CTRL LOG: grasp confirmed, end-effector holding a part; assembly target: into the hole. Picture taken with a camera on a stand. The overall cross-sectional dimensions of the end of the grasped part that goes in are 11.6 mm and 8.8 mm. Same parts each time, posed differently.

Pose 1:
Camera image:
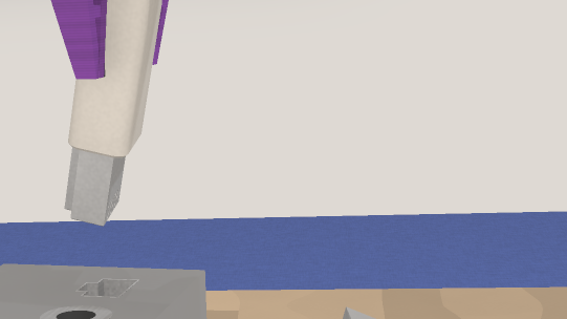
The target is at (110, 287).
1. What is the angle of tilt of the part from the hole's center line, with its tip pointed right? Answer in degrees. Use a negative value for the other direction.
-10
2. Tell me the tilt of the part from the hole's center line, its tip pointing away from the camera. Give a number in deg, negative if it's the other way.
15
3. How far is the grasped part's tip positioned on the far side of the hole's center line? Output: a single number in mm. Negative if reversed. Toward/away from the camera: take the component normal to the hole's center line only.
7
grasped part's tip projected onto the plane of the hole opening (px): (98, 279)
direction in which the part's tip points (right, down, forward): [-0.12, 0.86, 0.50]

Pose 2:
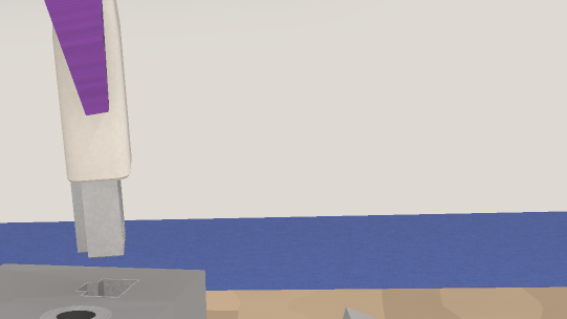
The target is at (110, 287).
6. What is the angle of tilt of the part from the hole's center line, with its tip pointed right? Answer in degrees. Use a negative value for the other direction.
2
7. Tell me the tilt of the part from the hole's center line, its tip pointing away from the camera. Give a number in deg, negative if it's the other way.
6
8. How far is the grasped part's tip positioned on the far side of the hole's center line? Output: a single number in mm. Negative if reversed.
0
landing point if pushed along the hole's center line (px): (109, 287)
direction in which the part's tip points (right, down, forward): [0.10, 0.93, 0.35]

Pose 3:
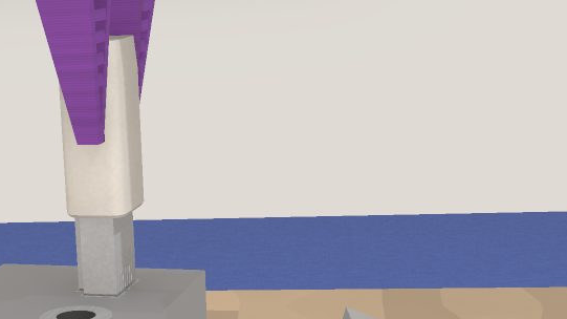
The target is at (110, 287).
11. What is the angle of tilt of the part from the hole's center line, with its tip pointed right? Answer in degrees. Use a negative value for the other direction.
0
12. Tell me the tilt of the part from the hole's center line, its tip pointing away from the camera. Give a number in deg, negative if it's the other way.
0
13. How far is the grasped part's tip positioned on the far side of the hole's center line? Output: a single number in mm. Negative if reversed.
0
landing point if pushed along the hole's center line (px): (110, 287)
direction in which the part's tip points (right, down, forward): [0.06, 0.97, 0.25]

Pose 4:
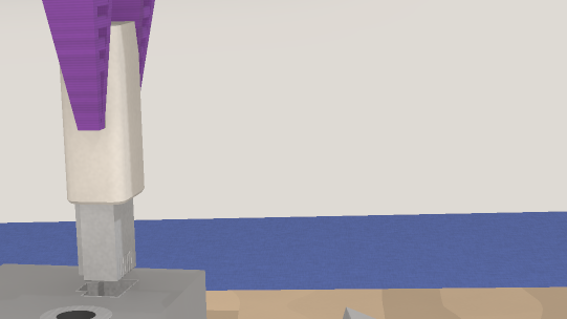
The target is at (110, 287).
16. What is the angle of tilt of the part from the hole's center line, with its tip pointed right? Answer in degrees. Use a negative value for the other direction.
0
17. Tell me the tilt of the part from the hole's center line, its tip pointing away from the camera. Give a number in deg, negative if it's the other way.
0
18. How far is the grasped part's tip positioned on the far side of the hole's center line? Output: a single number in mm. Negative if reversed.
0
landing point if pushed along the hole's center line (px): (111, 287)
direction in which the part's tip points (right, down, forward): [0.06, 0.96, 0.26]
